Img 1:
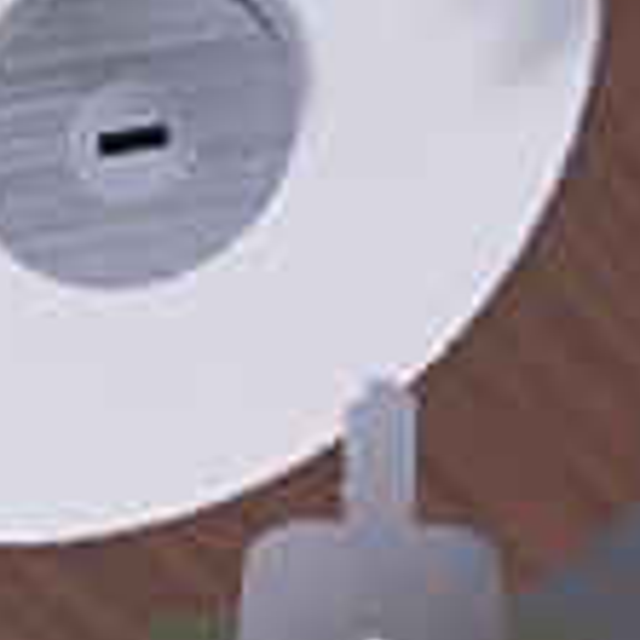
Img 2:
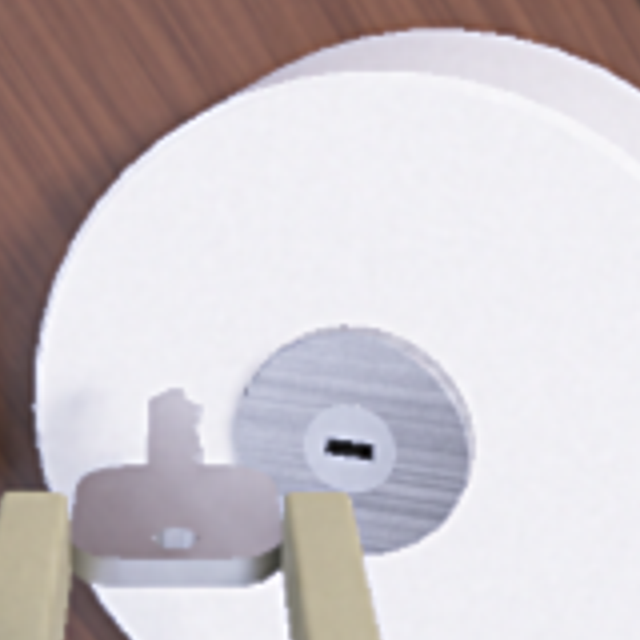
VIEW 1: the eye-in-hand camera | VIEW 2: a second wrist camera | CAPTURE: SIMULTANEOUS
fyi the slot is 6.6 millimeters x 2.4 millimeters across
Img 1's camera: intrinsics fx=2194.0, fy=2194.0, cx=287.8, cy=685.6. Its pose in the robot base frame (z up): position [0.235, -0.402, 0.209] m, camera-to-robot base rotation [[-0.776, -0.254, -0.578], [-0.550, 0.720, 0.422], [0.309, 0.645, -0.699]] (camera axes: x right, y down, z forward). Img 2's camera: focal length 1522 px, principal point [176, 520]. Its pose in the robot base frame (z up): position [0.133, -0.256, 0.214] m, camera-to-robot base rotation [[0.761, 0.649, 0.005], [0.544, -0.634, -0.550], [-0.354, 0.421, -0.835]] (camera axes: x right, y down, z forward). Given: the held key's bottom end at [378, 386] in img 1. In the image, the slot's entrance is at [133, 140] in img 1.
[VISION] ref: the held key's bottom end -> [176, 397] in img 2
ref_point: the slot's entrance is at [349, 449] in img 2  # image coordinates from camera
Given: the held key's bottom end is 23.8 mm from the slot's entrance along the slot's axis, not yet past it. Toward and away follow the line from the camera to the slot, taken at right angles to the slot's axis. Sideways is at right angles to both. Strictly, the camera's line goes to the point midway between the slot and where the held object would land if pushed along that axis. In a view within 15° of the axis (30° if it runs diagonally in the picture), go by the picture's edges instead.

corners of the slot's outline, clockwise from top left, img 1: [96, 133], [168, 122], [169, 146], [98, 158]
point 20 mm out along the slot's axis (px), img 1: [195, 253]
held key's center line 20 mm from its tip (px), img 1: [374, 526]
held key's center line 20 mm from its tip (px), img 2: [176, 471]
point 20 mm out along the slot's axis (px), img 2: [306, 513]
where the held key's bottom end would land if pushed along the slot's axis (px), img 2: [241, 332]
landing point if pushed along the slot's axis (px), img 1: [294, 249]

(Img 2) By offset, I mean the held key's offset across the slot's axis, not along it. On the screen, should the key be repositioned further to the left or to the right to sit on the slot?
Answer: It should be repositioned further to the right.

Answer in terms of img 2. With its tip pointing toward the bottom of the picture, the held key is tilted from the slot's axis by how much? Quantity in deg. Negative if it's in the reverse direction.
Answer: -1

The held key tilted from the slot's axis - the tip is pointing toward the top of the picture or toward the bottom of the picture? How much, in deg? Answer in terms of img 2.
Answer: 1 degree up

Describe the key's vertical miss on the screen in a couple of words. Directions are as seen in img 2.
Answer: Too far up

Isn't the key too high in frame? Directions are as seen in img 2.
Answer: Yes

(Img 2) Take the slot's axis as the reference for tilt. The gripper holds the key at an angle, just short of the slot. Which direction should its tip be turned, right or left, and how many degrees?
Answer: Right, 21 degrees

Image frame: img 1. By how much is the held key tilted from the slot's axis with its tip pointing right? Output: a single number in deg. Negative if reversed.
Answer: 18
